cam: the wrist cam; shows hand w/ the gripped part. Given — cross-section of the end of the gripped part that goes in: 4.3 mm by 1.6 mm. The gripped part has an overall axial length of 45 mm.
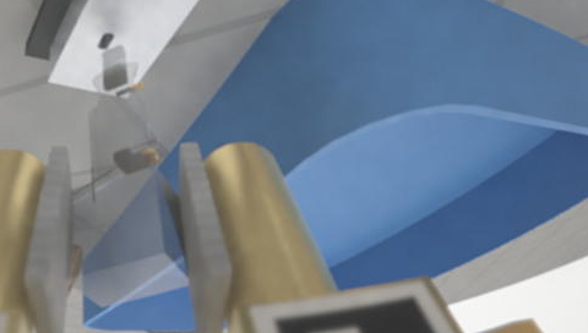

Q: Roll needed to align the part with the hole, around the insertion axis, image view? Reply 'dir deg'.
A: ccw 43
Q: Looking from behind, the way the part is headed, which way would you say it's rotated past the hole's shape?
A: Clockwise.
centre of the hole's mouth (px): (105, 41)
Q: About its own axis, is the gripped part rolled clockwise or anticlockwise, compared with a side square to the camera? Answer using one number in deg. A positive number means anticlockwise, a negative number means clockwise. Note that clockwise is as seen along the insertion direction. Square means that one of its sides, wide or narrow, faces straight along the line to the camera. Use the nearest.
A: 23
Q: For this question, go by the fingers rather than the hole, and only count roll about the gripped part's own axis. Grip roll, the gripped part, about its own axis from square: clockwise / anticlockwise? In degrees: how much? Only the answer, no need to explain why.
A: 25° anticlockwise
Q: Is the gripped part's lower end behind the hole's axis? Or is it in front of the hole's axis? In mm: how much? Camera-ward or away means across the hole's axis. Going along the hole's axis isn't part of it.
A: 0 mm
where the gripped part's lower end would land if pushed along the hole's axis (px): (113, 40)
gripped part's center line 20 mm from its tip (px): (119, 132)
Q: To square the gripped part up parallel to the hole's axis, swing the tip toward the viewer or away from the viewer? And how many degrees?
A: 13° toward
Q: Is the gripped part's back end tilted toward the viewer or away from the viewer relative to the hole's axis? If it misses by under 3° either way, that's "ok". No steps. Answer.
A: toward
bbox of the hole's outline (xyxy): [97, 32, 114, 49]
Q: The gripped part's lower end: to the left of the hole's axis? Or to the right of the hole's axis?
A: right
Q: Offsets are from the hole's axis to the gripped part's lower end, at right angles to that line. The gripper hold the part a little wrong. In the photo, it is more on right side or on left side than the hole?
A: Right side
